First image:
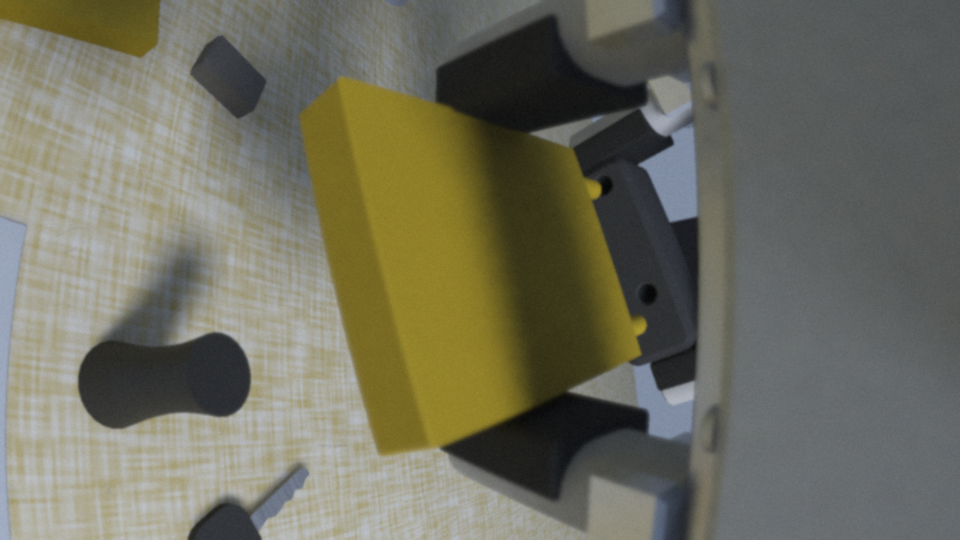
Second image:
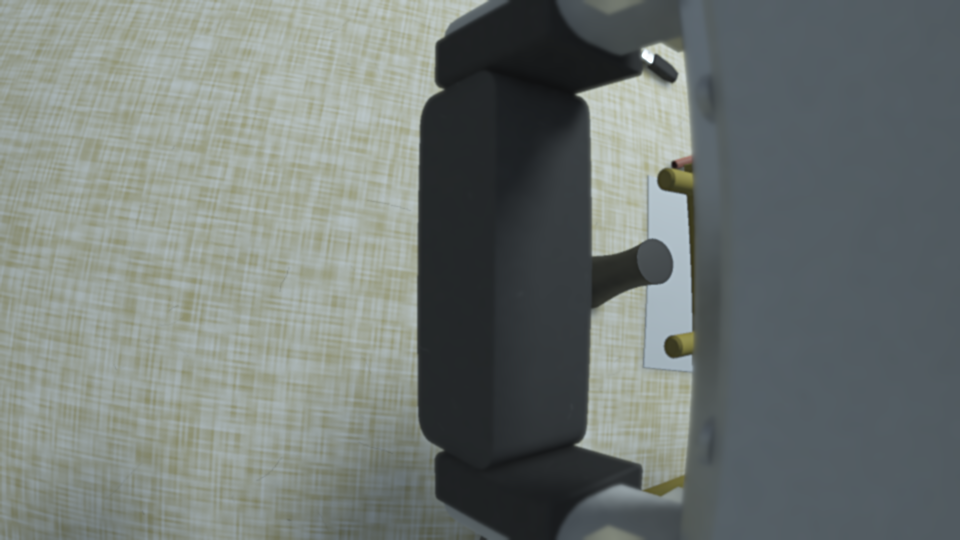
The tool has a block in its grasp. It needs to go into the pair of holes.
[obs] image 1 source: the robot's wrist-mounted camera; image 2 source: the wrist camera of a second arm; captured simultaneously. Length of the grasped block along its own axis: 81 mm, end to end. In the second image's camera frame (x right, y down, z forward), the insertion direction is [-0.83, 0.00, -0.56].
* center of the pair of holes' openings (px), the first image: (624, 238)
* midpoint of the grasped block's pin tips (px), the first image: (615, 255)
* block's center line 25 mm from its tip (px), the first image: (568, 256)
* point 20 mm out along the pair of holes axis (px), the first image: (597, 235)
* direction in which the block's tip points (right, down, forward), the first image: [0.60, -0.03, 0.80]
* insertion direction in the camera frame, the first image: [0.59, -0.02, 0.81]
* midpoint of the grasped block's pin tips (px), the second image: (669, 262)
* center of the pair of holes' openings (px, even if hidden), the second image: (563, 304)
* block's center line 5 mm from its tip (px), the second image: (682, 262)
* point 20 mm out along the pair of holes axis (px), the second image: (634, 299)
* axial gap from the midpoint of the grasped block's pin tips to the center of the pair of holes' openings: 25.6 mm
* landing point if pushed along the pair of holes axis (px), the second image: (582, 260)
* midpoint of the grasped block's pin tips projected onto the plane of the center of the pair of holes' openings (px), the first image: (648, 256)

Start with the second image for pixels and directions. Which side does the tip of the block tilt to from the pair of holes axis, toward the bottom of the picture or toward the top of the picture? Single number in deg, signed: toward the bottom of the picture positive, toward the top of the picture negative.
0.2

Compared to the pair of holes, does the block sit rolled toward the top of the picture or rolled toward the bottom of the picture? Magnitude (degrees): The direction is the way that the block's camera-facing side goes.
3.4° up

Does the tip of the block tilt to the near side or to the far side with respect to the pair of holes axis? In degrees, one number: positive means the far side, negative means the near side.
-0.6

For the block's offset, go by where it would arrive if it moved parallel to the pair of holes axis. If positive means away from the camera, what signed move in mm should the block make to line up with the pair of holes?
+5.1 mm

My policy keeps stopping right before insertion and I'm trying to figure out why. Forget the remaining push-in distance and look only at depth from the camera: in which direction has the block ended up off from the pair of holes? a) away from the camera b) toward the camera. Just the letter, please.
b

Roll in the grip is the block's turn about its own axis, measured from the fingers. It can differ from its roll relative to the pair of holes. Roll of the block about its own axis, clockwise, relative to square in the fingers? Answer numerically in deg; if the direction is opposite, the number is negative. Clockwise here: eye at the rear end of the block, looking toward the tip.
-19.5

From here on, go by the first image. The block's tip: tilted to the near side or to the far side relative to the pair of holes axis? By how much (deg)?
0.4° to the near side

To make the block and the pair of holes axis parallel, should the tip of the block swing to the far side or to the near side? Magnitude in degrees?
0.4° to the far side
